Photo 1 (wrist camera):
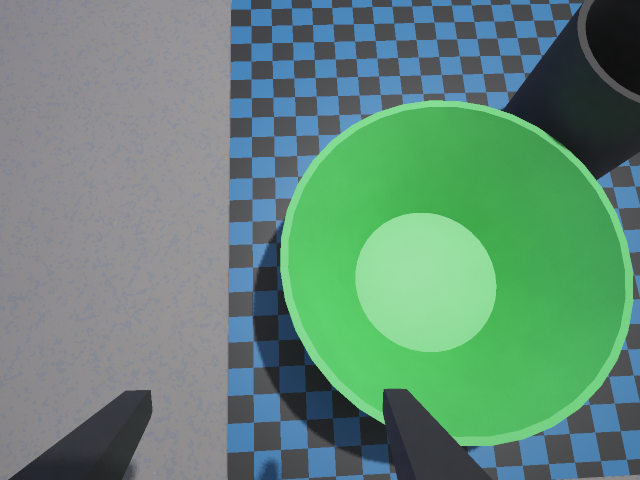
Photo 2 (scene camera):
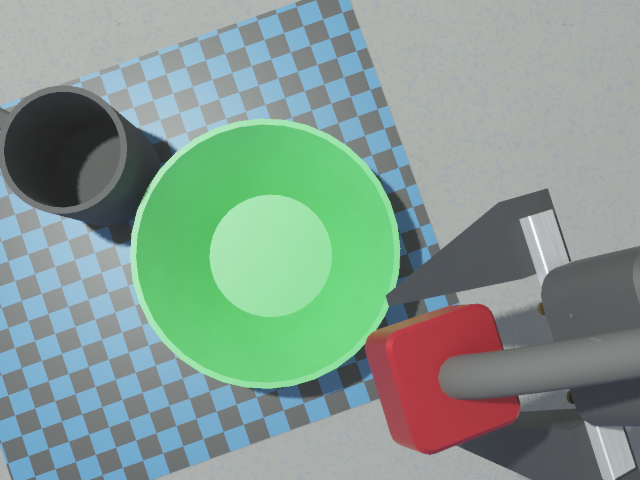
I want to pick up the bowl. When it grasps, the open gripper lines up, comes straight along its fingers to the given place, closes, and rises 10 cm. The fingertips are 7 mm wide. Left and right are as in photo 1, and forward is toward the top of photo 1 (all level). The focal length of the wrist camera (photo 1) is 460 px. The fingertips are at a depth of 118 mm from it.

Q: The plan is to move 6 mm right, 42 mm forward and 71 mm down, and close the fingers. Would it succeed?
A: No

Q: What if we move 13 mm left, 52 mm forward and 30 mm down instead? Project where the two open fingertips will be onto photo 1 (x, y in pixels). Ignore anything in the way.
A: [156, 236] and [325, 236]
